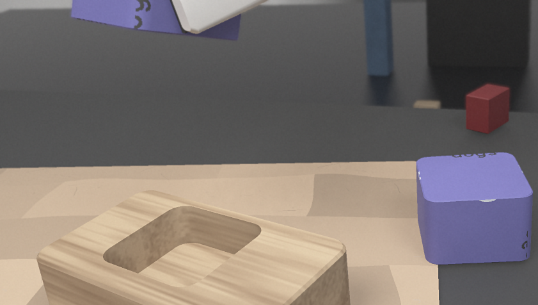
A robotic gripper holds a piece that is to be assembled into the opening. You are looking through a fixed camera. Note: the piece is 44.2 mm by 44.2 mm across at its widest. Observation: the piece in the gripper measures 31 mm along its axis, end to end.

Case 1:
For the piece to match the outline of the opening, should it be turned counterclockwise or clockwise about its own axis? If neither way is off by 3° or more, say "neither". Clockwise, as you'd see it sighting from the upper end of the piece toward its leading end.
counterclockwise
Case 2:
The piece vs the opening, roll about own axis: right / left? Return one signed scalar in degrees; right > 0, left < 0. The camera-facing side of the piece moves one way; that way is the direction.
-11
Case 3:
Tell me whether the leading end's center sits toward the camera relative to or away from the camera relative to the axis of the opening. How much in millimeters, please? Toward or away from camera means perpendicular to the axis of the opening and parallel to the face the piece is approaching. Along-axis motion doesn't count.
away, 3.1 mm
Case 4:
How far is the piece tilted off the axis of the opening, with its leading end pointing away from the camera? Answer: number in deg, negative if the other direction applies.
-10
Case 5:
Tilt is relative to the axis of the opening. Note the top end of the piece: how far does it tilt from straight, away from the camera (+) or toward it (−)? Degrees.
10°
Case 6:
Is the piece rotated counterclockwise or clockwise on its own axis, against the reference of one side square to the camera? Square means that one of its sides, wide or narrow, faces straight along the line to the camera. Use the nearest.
counterclockwise
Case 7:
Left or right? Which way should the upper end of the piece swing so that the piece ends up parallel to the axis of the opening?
left
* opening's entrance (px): (182, 242)
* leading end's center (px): (154, 29)
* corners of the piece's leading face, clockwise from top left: (66, 17), (169, 28), (242, 41), (135, 30)
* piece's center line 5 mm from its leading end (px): (156, 14)
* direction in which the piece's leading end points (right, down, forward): [-0.13, 0.97, 0.18]
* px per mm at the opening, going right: 2.6
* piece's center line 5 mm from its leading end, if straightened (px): (152, 15)
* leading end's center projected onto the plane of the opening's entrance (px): (191, 236)
